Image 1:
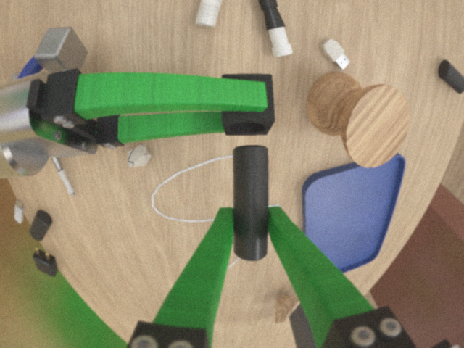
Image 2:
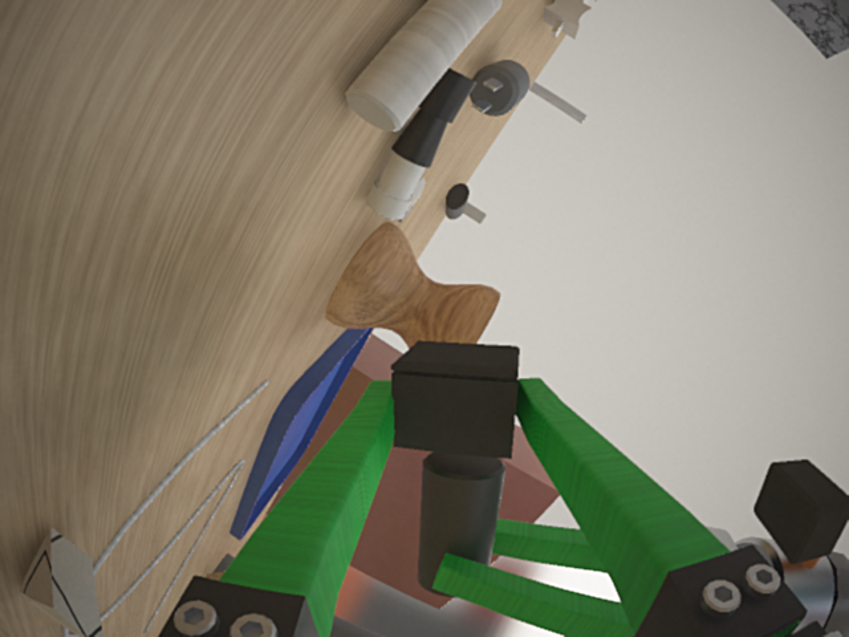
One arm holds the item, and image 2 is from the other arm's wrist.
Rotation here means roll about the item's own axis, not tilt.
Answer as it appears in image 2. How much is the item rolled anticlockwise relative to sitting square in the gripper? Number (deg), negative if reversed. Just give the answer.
5
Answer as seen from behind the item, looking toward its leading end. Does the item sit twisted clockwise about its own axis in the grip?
Yes
